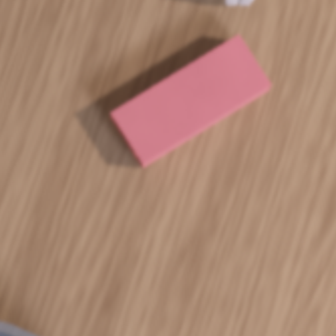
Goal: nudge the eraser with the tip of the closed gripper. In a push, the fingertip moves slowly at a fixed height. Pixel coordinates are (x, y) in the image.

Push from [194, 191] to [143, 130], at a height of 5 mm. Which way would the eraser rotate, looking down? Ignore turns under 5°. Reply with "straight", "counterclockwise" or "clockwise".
clockwise
